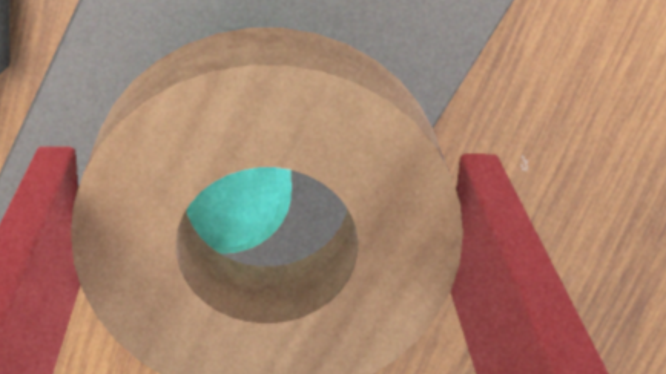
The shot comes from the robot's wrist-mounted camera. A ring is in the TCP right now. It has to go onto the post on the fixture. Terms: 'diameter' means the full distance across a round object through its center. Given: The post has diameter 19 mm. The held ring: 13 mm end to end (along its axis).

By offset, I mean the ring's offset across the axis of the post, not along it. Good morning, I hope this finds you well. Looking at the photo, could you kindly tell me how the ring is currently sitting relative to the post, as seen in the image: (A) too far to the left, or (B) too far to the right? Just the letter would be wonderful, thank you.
B

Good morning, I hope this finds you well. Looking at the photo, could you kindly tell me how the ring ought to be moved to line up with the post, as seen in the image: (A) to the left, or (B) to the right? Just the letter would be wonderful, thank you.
A

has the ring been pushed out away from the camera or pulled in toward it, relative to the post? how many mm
pulled in toward the camera, 2 mm

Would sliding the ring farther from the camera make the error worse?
No

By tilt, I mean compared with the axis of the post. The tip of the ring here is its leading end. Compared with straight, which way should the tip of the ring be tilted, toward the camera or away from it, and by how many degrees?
Away from the camera, 5°

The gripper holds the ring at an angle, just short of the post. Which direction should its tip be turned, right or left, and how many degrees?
Right, 2 degrees
